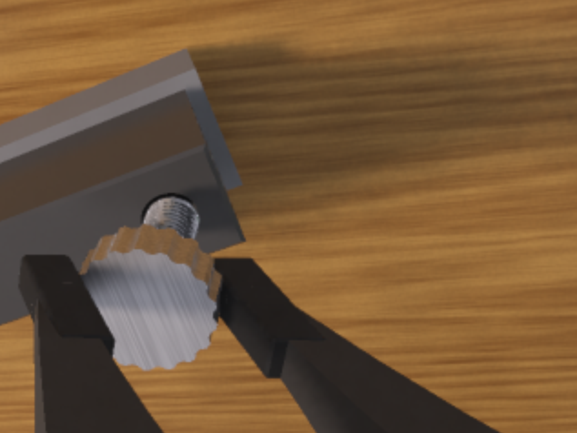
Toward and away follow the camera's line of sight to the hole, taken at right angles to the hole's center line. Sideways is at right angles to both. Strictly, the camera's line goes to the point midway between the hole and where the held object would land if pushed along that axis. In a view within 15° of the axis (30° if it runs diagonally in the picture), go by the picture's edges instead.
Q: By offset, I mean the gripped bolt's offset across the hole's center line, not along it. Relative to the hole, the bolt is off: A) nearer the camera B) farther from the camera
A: A
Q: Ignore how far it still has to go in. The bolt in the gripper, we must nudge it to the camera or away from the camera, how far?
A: Away from the camera, 1.4 mm.
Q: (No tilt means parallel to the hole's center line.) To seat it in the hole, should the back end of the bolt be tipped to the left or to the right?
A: right
